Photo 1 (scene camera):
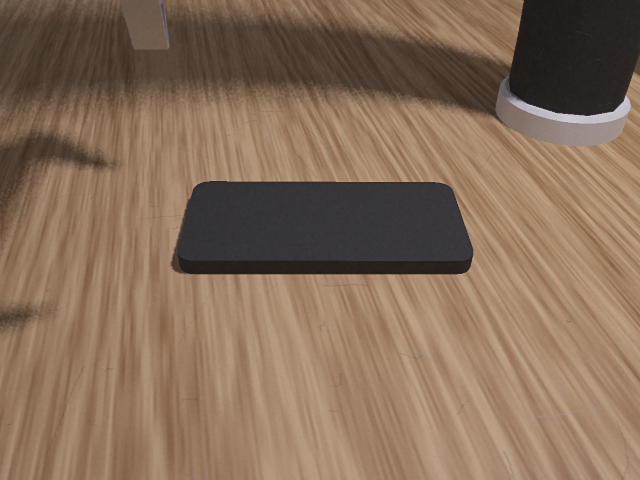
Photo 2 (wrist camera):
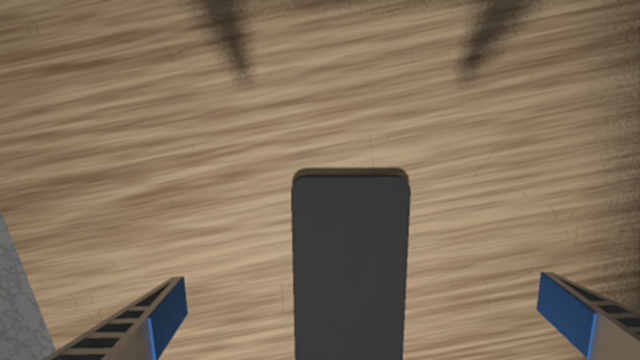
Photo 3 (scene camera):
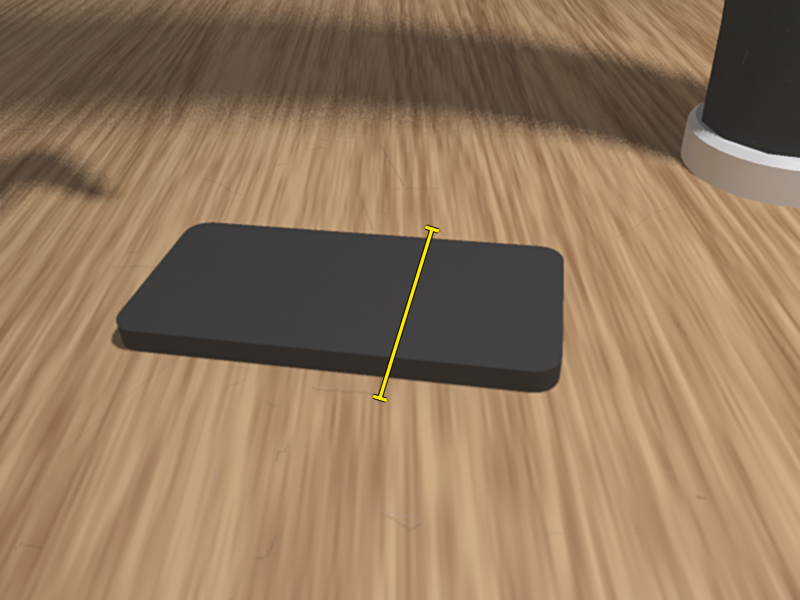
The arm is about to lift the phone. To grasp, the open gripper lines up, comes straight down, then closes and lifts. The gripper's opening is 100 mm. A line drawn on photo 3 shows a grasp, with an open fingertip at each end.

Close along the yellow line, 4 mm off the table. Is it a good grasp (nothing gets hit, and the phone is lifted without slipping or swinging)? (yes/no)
yes

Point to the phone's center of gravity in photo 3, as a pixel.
(350, 295)
